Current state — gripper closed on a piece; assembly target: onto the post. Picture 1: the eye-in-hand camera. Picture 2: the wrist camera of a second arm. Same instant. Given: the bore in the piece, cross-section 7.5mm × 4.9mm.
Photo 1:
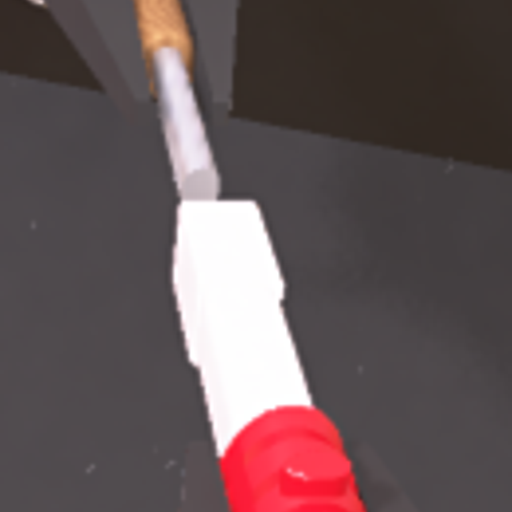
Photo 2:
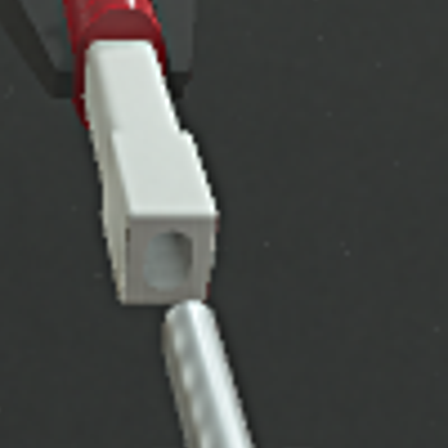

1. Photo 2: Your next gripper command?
It's lined up and straight, so slide it straight on.
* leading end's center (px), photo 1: x=213, y=241
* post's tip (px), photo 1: x=200, y=191
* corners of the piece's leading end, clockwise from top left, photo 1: x=180, y=201, x=256, y=201, x=246, y=279, x=172, y=280
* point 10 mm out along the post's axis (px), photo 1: x=213, y=239
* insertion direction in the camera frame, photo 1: [-0.04, -0.47, 0.88]
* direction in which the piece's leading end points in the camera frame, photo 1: [-0.04, -0.47, 0.88]
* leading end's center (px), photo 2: x=168, y=260
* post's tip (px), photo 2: x=187, y=331
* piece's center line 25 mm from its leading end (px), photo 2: x=131, y=125
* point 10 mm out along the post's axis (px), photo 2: x=169, y=263
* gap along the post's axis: 10.4 mm
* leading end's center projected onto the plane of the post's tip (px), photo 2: x=187, y=331
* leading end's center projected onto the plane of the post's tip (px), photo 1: x=200, y=191
